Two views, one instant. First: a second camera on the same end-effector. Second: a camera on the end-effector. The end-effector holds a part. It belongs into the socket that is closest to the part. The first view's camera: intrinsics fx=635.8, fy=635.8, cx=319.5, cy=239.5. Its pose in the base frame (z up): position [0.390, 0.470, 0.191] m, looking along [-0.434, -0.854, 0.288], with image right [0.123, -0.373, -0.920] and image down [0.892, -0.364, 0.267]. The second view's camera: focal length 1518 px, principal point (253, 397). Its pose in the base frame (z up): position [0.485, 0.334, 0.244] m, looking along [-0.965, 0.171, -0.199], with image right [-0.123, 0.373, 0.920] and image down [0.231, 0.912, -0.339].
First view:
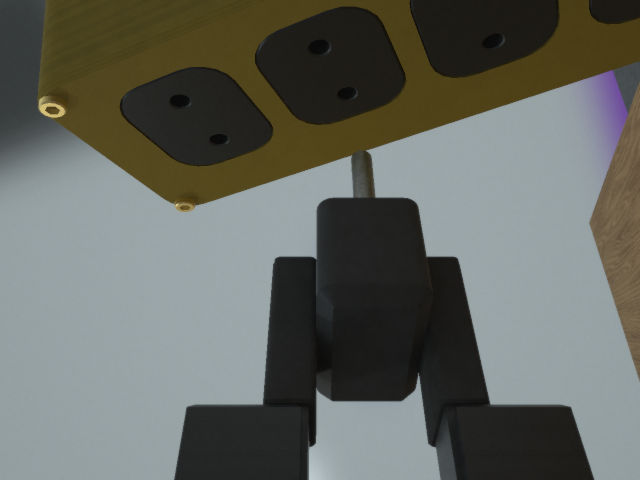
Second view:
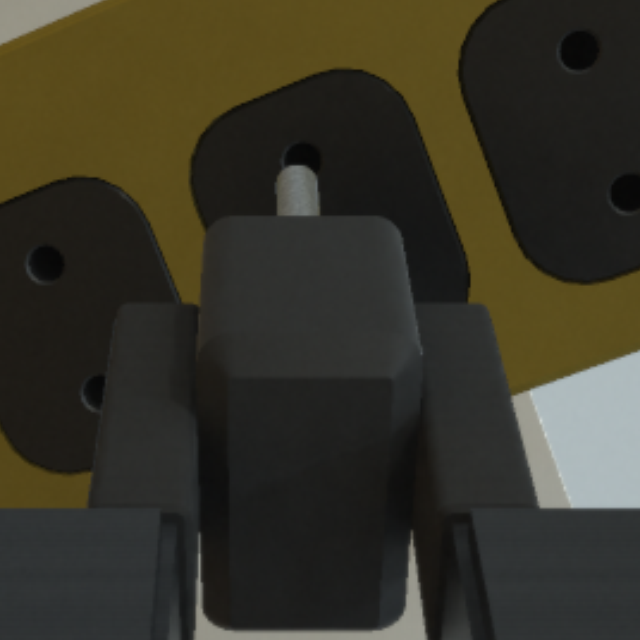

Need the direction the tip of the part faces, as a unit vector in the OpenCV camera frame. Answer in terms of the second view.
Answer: [0.00, -0.55, 0.83]

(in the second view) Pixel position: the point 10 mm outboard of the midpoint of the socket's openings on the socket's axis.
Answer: (323, 239)

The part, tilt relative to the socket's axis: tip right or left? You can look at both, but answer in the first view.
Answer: right

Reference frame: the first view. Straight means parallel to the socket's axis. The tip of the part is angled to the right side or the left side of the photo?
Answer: It is angled to the right side.

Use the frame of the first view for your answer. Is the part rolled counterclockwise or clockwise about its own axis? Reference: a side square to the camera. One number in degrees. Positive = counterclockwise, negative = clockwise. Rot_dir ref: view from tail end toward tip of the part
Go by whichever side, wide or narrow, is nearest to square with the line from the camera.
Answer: -5.5

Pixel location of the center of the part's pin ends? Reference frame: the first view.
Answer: (359, 192)

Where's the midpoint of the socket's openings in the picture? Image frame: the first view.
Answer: (333, 72)

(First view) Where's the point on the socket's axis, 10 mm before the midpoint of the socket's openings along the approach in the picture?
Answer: (339, 105)

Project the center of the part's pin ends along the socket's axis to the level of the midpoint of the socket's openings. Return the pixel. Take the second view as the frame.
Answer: (320, 223)

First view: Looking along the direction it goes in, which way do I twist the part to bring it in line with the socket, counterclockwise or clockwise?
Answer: Twist it 23.3° counterclockwise.

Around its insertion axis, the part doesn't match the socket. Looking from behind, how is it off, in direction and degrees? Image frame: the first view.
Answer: Clockwise by 23.3°

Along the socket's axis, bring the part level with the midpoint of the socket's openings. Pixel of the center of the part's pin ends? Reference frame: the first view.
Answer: (338, 74)

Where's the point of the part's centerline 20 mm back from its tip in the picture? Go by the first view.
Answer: (363, 256)

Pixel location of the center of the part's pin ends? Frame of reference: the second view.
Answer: (295, 260)

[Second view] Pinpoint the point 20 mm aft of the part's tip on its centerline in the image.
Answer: (300, 357)

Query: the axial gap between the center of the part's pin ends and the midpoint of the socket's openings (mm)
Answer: 33.5

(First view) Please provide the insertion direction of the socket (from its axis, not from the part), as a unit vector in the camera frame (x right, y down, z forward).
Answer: [-0.12, -0.89, 0.43]

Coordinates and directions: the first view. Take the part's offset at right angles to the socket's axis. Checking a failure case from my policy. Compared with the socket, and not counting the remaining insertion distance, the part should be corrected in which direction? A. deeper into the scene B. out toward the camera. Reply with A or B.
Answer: B

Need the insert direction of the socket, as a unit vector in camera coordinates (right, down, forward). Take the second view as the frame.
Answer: [0.12, -0.23, 0.97]

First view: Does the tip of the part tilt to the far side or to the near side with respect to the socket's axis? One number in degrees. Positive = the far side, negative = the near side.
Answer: 20.9

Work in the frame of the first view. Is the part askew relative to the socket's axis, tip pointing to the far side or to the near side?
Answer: far side

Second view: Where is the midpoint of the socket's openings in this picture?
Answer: (329, 229)

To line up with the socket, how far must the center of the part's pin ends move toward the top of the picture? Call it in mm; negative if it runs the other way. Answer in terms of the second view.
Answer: -0.8

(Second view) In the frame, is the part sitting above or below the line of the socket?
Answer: Above
